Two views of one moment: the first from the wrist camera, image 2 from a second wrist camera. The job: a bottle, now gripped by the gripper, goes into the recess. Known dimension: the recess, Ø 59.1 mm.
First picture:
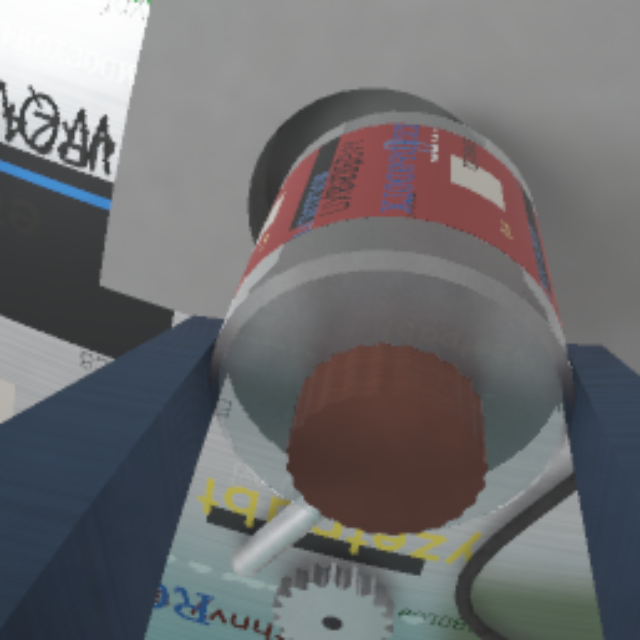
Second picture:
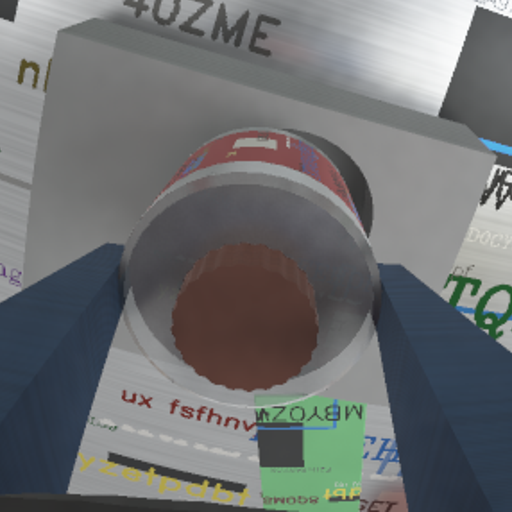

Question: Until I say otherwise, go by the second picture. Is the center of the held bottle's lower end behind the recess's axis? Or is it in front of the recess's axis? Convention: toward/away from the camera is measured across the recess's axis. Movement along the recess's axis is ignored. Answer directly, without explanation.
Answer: In front
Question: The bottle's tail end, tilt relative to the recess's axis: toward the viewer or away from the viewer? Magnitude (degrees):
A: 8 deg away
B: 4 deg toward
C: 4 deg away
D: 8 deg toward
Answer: D
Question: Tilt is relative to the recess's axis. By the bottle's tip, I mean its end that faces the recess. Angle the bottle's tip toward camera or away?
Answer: toward
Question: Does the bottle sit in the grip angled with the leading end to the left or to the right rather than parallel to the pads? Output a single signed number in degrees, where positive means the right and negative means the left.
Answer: 0
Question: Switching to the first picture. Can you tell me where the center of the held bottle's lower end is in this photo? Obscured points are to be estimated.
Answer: (405, 232)
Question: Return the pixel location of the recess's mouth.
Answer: (375, 216)
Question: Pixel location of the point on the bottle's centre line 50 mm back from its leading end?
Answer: (393, 368)
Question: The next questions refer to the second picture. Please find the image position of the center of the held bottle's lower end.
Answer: (259, 217)
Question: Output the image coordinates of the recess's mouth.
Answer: (282, 216)
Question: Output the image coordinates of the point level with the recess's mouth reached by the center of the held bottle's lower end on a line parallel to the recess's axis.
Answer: (260, 210)
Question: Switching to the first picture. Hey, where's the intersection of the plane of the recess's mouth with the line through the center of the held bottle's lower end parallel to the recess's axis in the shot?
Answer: (406, 225)
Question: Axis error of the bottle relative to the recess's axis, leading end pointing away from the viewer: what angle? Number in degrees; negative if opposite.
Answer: -8
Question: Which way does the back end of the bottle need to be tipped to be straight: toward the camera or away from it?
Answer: The back end needs to be tipped toward the camera.
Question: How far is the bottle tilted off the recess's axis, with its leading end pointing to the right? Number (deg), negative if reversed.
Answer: -1
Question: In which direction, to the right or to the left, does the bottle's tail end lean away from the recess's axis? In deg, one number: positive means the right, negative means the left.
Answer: 1
